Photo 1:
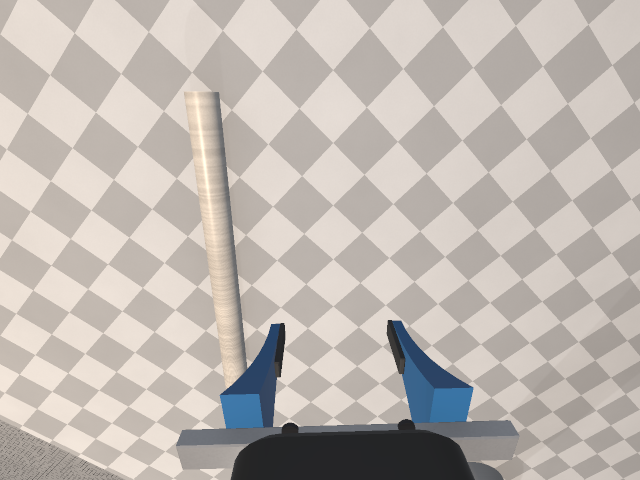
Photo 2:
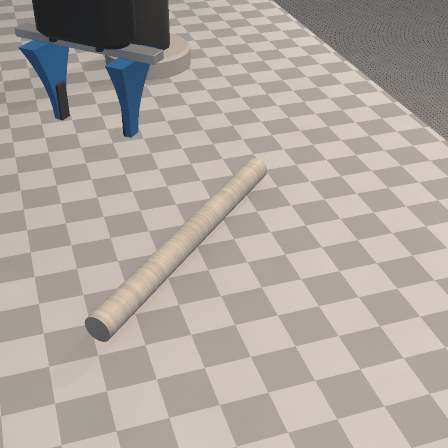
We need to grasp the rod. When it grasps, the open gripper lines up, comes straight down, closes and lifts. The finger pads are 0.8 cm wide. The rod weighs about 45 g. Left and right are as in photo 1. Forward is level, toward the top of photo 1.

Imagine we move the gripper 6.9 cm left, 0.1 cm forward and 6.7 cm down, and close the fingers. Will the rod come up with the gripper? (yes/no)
yes

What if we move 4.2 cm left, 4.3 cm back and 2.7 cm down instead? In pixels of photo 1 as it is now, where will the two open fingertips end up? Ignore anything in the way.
[221, 359] and [302, 357]

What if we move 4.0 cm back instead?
[288, 391] and [380, 388]

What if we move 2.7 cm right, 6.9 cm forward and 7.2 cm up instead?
[381, 276] and [639, 269]

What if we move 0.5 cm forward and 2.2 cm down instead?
[288, 295] and [379, 292]
